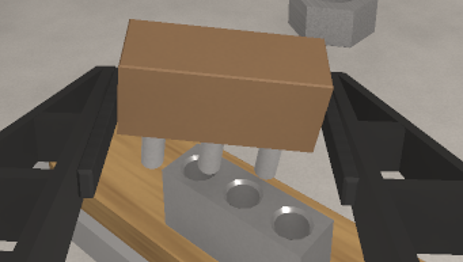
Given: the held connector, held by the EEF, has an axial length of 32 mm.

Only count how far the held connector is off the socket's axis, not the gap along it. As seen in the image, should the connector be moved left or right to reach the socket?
Right
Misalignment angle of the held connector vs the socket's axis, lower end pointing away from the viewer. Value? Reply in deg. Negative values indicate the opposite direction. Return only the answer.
+12
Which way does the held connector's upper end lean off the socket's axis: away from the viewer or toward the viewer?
Toward
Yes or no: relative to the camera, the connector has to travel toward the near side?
Yes
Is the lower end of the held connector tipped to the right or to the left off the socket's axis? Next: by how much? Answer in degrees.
7 degrees left
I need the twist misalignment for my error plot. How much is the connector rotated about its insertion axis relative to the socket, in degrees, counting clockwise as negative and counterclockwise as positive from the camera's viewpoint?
40°
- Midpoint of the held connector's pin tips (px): [208, 164]
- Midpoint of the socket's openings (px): [243, 193]
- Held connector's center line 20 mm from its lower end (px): [219, 99]
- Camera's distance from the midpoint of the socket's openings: 12.7 cm
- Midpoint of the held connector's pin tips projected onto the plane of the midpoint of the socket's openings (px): [209, 173]
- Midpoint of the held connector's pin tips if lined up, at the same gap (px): [243, 184]
